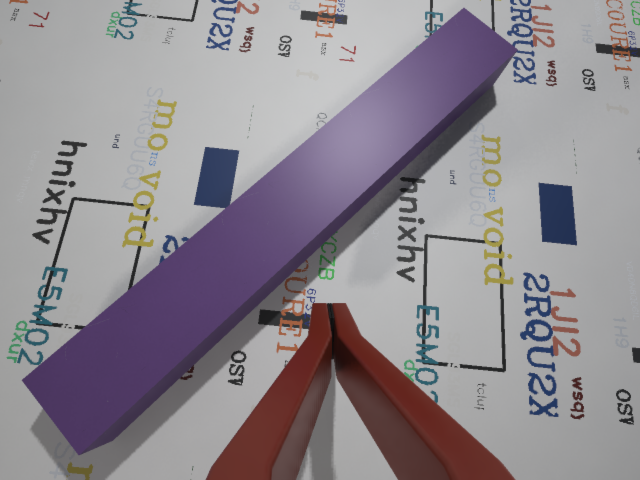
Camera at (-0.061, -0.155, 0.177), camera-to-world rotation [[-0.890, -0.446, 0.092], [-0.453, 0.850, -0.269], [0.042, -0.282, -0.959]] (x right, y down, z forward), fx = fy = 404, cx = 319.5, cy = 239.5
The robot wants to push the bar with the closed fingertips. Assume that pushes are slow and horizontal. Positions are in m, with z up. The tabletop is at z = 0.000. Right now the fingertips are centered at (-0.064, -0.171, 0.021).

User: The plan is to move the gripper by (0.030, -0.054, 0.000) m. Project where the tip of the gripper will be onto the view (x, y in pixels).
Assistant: (321, 174)

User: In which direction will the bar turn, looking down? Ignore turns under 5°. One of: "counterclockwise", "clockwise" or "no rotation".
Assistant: no rotation
